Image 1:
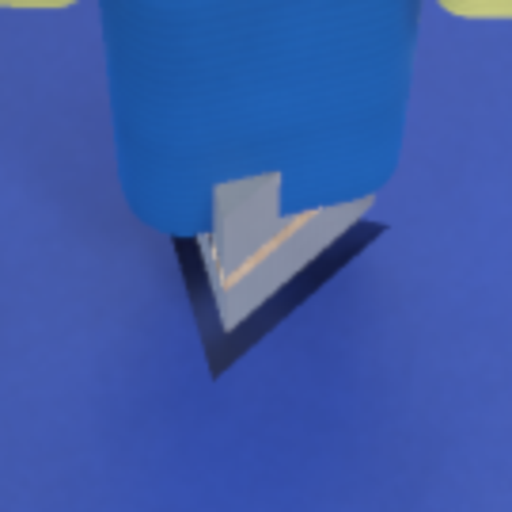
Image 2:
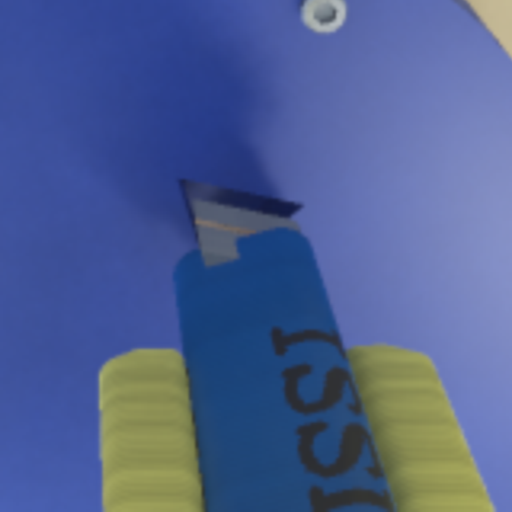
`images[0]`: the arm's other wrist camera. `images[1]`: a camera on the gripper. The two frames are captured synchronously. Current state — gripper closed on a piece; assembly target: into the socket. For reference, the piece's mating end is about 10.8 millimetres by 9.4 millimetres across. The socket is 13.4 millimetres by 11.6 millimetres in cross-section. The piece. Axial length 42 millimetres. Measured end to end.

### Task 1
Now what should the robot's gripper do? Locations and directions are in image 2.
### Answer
It's lined up and straight, so push it straight in.
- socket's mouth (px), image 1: (251, 257)
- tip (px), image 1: (257, 235)
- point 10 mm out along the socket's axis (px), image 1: (254, 108)
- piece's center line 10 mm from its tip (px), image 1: (260, 78)
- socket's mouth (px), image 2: (231, 224)
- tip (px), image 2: (236, 235)
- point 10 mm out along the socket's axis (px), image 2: (245, 289)
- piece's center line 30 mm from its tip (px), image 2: (291, 481)
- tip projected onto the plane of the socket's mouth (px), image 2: (234, 224)
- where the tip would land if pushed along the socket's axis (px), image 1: (257, 258)
